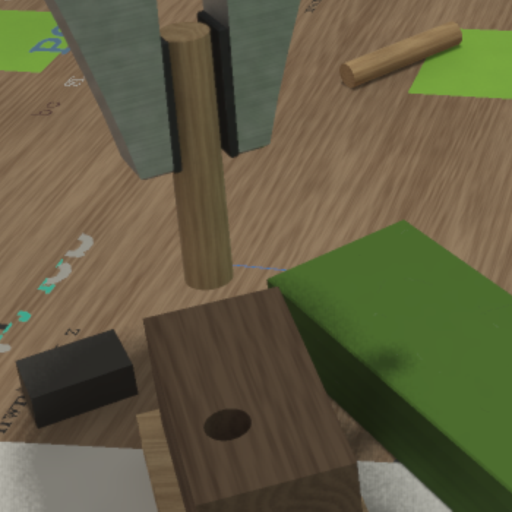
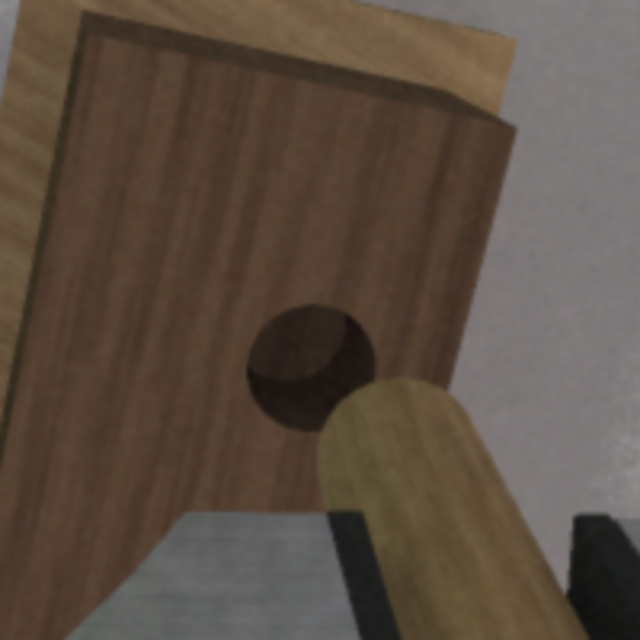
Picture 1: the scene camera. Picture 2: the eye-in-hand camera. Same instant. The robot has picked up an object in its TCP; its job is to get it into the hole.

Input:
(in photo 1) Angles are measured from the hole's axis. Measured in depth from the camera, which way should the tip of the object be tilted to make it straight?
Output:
Away from the camera
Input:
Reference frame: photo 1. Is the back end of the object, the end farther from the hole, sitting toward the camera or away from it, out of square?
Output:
Away from it
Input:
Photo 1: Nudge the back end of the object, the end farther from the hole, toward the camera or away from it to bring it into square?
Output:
Toward the camera
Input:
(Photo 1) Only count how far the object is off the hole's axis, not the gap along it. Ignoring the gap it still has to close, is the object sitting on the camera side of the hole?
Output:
Yes
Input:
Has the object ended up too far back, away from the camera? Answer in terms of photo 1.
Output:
No
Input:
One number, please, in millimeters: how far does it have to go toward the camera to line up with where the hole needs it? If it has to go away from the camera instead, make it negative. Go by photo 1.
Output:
-3.9 mm
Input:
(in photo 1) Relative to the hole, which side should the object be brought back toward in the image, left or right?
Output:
Left
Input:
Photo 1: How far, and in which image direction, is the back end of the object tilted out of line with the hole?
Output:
2° to the right
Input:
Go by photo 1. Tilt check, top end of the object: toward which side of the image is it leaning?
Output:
Right
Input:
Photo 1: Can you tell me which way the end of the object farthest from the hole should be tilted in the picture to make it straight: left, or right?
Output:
Left
